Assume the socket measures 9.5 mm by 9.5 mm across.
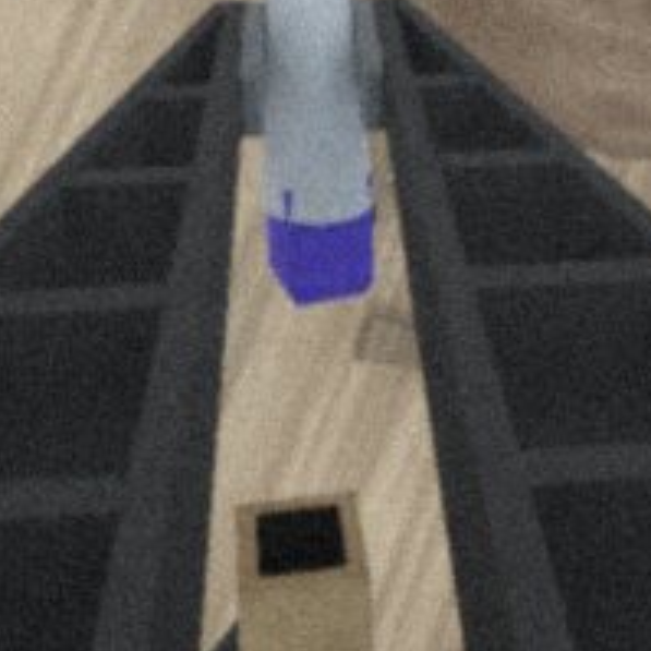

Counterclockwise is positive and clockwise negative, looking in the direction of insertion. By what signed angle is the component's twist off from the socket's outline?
+13°
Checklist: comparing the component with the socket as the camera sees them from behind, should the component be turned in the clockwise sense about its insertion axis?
Yes
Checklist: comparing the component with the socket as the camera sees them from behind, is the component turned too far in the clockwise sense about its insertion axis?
No
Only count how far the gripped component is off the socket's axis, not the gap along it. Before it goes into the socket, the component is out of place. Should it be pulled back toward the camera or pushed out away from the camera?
Pushed out
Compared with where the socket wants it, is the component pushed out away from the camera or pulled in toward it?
Pulled in
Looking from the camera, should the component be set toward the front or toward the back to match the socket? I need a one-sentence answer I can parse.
It should be set toward the back.
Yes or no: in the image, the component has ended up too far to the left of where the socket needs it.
No
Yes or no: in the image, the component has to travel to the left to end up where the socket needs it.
Yes
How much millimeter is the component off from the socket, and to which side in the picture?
3 mm to the right
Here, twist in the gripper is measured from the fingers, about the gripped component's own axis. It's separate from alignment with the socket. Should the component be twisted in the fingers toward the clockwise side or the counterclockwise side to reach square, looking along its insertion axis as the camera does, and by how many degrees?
the clockwise side, 17 degrees
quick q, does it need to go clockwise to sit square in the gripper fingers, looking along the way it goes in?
yes
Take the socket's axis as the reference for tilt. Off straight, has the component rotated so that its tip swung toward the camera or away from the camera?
Toward the camera
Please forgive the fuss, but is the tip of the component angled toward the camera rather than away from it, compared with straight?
Yes
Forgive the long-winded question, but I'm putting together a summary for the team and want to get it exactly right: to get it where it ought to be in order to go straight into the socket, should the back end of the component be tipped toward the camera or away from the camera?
Toward
